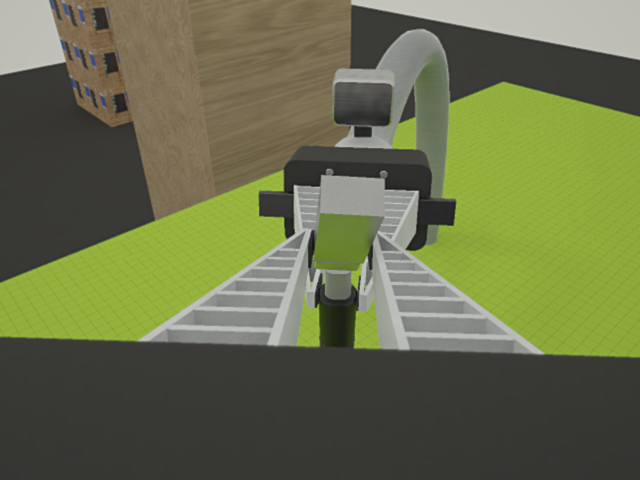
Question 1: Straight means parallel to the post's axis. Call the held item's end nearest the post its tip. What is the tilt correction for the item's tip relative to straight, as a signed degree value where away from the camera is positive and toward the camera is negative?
-20°

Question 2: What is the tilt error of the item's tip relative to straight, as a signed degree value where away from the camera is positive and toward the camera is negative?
+20°

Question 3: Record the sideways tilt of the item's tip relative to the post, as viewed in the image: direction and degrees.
Left, 5°

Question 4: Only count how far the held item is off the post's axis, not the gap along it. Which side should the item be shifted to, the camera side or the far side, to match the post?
The far side, 5.8 mm.

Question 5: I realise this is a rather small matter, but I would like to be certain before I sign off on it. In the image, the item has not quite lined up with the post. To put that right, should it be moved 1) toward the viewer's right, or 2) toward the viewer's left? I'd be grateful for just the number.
1
